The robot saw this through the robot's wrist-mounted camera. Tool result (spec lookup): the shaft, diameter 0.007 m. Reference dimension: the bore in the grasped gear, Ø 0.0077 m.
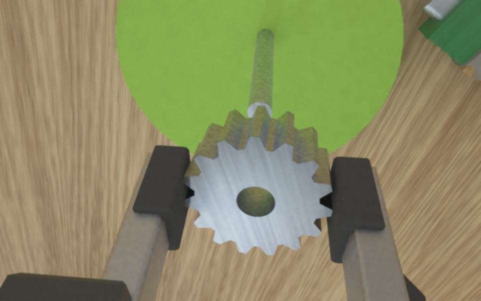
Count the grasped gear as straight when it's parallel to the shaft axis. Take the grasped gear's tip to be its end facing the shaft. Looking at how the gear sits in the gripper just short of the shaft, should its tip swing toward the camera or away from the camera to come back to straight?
Its tip should swing 4° toward the camera.
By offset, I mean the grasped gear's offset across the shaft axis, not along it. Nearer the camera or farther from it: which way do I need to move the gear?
Farther from it.
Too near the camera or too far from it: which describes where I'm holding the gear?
Too near the camera.
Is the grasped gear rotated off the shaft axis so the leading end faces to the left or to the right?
right
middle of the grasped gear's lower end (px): (261, 165)
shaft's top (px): (259, 113)
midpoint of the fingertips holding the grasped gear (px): (259, 172)
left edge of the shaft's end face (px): (247, 112)
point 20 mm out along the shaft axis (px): (256, 157)
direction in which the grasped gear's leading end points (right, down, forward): [0.14, -0.54, 0.83]
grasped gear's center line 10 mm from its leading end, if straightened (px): (259, 197)
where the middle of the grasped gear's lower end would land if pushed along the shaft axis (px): (264, 108)
